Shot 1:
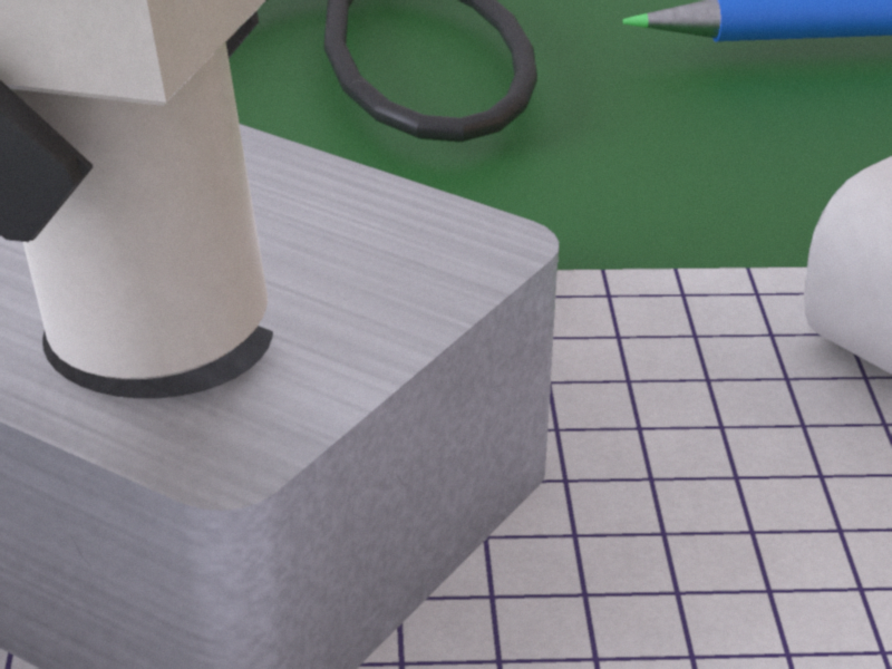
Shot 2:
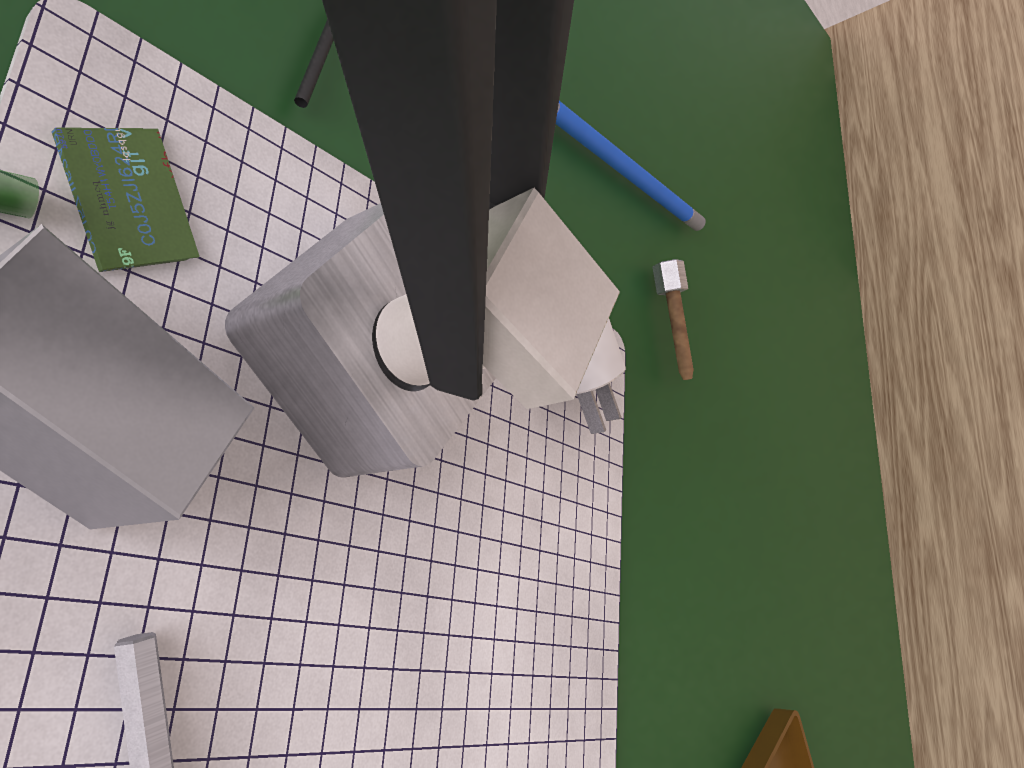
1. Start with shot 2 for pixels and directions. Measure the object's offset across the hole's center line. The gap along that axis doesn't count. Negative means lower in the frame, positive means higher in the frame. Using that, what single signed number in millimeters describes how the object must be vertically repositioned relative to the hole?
-0.7 mm
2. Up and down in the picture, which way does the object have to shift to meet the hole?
Down
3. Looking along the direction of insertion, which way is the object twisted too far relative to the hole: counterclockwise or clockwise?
counterclockwise
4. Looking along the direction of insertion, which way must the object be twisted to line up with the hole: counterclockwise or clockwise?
clockwise
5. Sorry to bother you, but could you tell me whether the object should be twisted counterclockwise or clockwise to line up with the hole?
Clockwise
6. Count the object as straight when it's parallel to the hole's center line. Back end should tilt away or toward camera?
away
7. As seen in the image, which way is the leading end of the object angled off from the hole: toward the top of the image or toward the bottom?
bottom
